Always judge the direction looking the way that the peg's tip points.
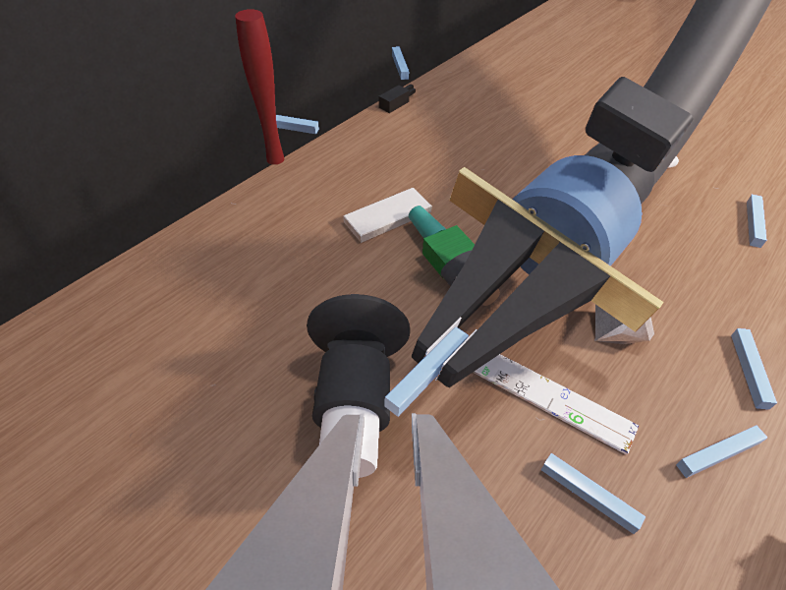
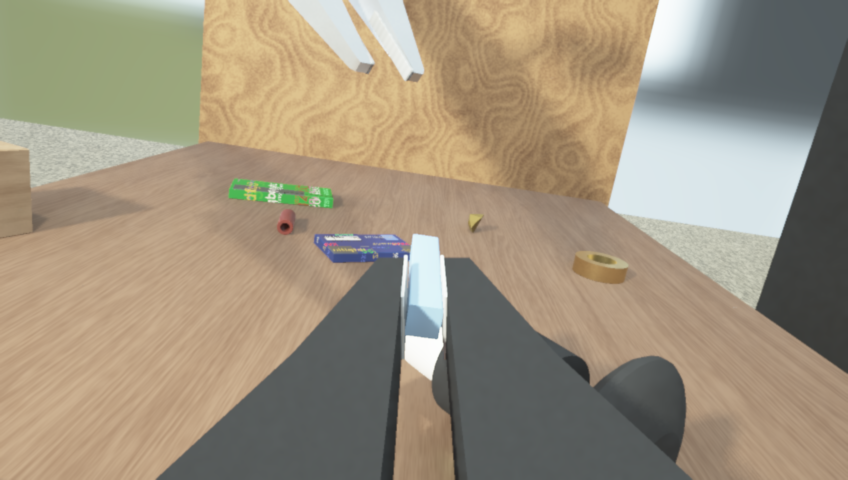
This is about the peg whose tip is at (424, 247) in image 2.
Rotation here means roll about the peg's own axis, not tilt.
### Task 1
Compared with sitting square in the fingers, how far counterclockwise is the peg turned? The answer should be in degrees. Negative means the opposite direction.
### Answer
-9
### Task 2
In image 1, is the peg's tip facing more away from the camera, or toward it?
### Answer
Toward
